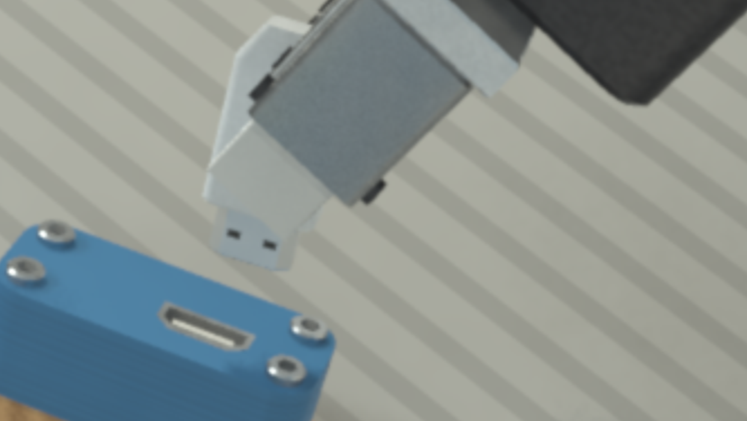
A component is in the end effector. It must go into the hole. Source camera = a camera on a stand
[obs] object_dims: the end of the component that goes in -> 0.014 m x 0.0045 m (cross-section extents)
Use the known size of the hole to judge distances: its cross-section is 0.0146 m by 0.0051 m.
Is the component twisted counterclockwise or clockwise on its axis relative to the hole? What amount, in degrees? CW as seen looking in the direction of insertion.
Counterclockwise, 2°
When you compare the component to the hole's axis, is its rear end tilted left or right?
Left
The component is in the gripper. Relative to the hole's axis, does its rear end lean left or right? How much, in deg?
Left, 2°
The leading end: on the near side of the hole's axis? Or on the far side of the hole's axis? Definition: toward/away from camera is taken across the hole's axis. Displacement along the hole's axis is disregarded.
Near side
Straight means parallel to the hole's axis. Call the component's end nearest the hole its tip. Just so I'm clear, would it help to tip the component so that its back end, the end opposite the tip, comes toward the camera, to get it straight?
Yes
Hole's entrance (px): x=203, y=329
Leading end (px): x=249, y=258
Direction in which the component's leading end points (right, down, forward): [-0.21, 0.86, 0.47]
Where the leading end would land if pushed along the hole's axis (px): x=224, y=347
